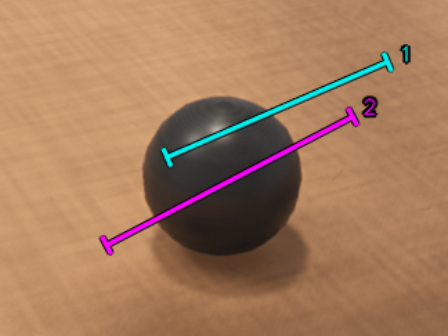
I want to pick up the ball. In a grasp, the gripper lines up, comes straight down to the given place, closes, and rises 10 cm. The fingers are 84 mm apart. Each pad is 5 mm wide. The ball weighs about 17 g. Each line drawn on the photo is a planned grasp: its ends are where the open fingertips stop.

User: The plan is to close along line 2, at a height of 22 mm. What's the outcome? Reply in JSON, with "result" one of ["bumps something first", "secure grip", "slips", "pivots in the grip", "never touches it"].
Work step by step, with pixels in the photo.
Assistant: Open fingertips: (106, 245) and (352, 116)
Way in: clear.
The fingers overlap it by 15 mm from their tips.
Width at the pads: 35 mm
Once gripped, the pads press on it about 15° from head-on.
Weight: about 17 g
Center of mass: (221, 176), 7 mm horizontally from the middle of where it's gripped
The pads can hold that.
Answer: {"result": "secure grip"}
